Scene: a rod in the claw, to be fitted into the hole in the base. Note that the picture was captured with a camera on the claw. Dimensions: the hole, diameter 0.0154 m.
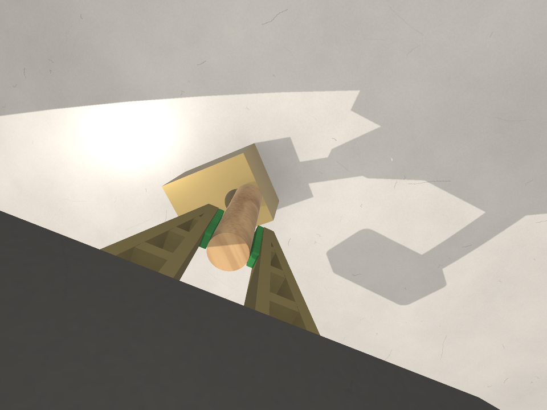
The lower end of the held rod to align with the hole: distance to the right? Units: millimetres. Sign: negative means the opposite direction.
-6.0
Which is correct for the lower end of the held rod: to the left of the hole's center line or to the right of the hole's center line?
Right
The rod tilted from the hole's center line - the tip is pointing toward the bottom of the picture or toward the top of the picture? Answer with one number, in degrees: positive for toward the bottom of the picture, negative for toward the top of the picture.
+2
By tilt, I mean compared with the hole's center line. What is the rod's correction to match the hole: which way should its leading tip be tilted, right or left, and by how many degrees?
Right, 5 degrees
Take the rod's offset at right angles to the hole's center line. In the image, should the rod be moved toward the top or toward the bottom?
Bottom
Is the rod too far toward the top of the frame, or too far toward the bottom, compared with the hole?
Too far toward the top
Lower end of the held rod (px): (248, 197)
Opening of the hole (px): (238, 202)
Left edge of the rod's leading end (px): (234, 197)
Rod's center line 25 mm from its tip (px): (241, 214)
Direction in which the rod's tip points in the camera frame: [0.03, -0.33, 0.94]
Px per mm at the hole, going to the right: 1.8
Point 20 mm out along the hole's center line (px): (229, 217)
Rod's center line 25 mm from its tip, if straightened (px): (237, 216)
